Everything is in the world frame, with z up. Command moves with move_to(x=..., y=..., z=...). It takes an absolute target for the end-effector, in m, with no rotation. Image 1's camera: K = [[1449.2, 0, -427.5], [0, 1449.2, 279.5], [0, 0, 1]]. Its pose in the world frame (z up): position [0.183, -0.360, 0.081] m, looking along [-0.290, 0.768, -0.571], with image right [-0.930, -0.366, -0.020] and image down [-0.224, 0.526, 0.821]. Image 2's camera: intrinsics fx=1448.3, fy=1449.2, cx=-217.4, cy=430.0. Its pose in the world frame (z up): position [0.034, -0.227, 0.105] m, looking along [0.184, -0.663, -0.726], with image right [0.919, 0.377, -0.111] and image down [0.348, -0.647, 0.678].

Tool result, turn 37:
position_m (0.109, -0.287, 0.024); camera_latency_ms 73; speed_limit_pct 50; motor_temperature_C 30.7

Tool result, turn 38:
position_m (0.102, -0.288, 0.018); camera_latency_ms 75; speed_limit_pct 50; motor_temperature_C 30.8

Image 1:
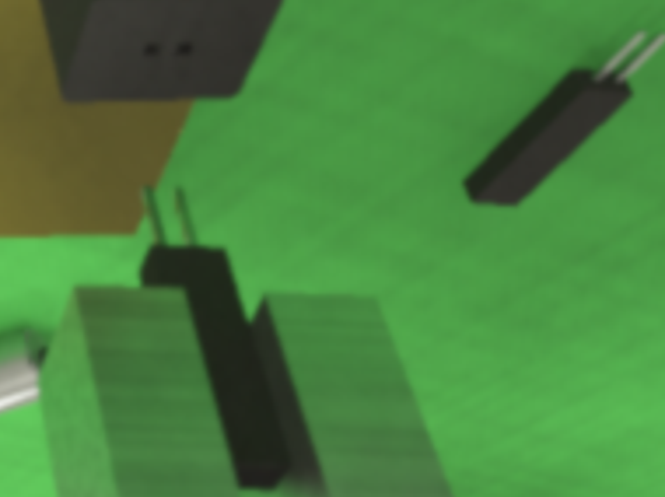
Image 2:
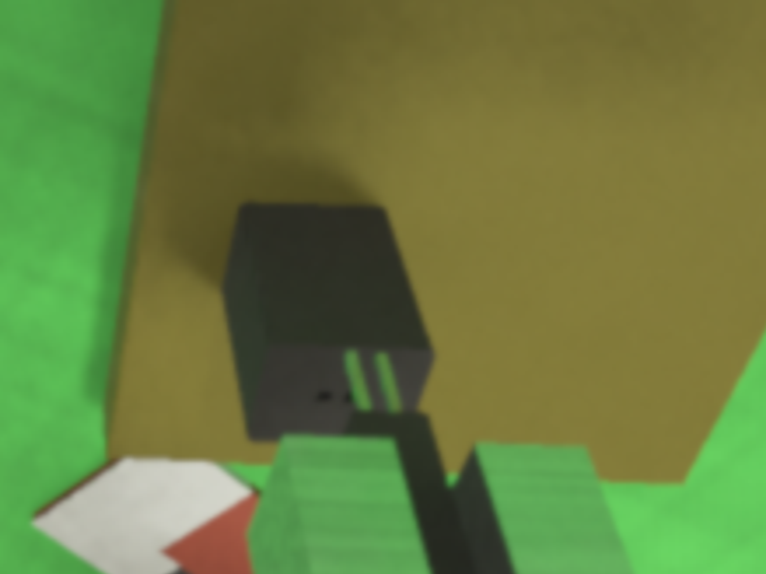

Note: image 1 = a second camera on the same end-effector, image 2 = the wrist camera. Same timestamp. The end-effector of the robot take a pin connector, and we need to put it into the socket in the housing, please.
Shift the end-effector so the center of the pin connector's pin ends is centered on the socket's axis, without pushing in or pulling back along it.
move_to(x=0.107, y=-0.297, z=0.018)

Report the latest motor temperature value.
30.8 C

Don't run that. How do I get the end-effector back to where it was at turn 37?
move_to(x=0.109, y=-0.287, z=0.024)
